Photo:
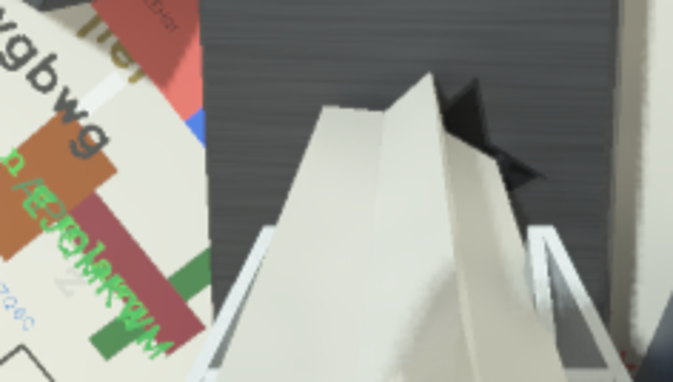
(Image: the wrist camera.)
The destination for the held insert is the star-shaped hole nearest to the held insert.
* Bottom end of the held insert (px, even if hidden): [401, 159]
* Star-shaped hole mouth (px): [443, 174]
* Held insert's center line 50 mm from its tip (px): [399, 238]
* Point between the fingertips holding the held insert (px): [408, 260]
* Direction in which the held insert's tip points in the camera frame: [0.00, -0.26, 0.97]
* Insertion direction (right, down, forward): [0.16, -0.26, 0.95]
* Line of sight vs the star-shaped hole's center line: 15 degrees
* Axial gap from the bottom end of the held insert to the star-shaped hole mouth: 2.3 mm
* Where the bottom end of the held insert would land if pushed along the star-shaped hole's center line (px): [403, 156]
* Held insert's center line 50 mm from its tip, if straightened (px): [341, 238]
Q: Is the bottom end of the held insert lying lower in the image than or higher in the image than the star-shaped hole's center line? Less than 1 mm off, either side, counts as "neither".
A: Higher
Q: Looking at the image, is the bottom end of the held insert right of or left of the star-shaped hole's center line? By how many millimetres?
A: Left, 7.2 mm
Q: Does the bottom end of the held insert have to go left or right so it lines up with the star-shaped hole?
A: Right
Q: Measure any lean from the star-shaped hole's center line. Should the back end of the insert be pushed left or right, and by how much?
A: Left, 9°
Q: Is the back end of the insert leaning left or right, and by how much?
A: Right, 9°
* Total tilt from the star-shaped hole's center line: 9 degrees
